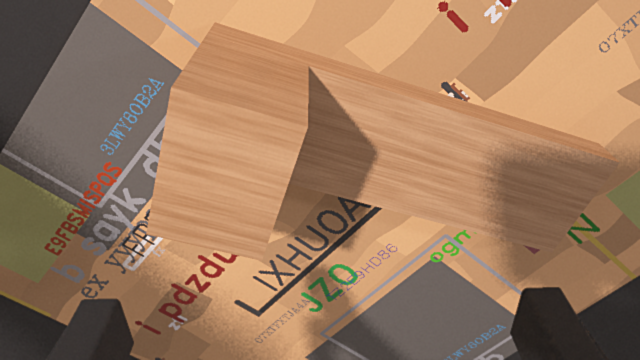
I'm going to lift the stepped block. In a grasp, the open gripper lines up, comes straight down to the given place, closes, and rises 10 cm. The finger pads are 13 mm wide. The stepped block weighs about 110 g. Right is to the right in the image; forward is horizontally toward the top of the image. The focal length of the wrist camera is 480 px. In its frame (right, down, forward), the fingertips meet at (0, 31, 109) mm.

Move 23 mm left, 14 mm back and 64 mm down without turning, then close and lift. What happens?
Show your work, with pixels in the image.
Open fingertips: (129, 209) and (377, 202)
Their height above the table: 31 mm
Way in: clear.
The fingers overlap it by 31 mm from their tips.
They only catch its edge, so the first finger pushes it aside.
Answer: A finger catches its edge, and pushes it aside.

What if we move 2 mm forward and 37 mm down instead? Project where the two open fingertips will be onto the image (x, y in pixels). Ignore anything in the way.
(167, 217) and (470, 210)
